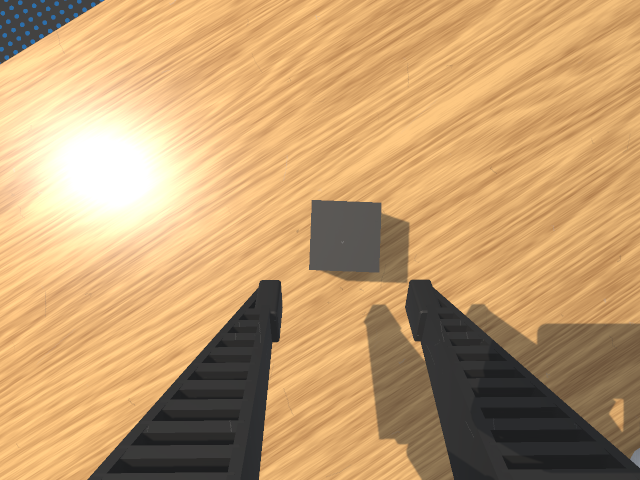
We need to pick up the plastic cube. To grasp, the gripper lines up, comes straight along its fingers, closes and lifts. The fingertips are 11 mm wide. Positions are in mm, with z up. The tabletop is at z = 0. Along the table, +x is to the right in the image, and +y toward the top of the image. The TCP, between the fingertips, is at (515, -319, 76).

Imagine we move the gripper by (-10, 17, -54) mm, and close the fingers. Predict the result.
A finger hits the plastic cube on the way in.
